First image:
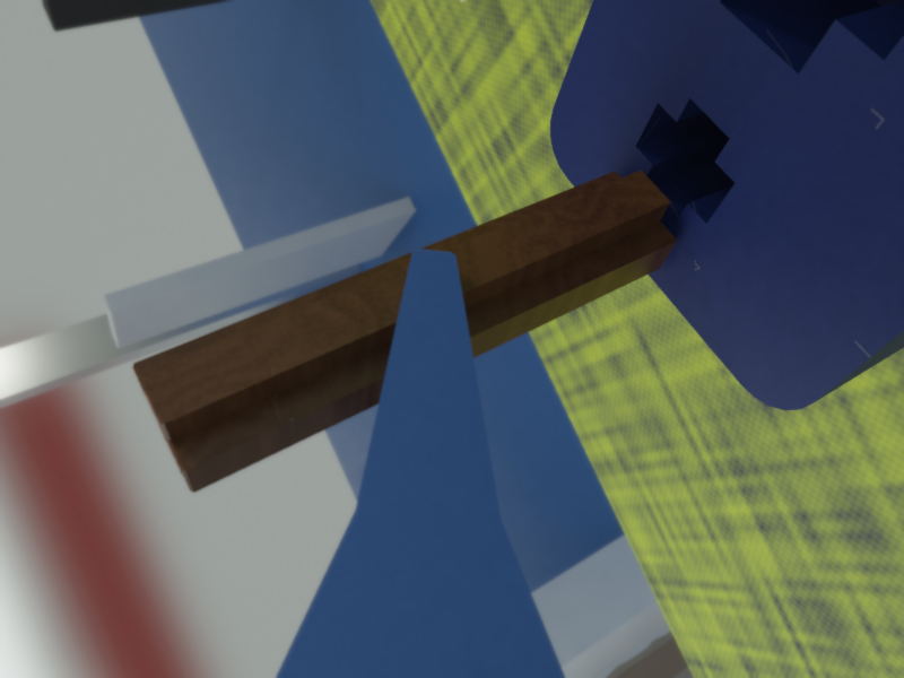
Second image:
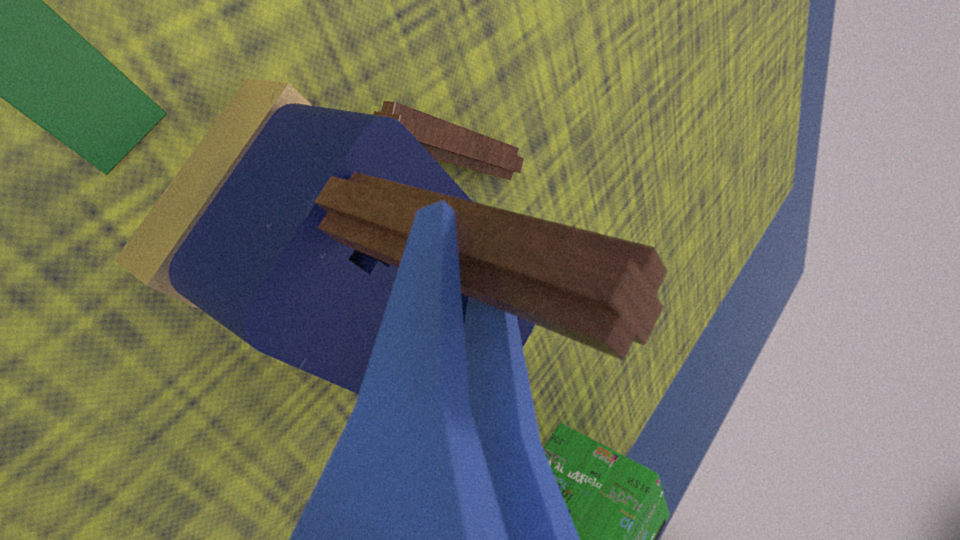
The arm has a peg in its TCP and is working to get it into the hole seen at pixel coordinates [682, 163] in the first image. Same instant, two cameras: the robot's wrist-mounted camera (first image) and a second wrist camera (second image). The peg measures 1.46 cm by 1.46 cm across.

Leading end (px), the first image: (638, 219)
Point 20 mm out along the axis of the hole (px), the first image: (568, 205)
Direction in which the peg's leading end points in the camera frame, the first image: [0.84, -0.39, 0.39]
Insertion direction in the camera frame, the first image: [0.84, -0.36, 0.42]
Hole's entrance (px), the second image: (376, 239)
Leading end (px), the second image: (345, 207)
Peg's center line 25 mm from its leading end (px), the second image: (418, 231)
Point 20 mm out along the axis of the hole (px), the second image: (434, 260)
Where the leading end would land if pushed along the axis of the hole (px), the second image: (344, 206)
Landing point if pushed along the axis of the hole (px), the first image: (641, 218)

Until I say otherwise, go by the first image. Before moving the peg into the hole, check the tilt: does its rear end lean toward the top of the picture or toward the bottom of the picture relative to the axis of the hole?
Down

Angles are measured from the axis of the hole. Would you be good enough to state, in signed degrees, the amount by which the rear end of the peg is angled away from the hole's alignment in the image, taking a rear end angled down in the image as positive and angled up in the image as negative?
+2°

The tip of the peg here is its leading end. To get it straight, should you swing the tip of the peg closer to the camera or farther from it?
farther

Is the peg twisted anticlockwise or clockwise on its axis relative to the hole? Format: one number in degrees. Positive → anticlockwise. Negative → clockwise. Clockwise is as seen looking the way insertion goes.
0

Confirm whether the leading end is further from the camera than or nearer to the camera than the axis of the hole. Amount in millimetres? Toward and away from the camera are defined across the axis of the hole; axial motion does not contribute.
11.3 mm further

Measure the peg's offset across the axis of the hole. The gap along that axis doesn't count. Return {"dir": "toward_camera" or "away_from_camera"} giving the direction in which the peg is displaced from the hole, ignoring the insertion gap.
{"dir": "away_from_camera"}
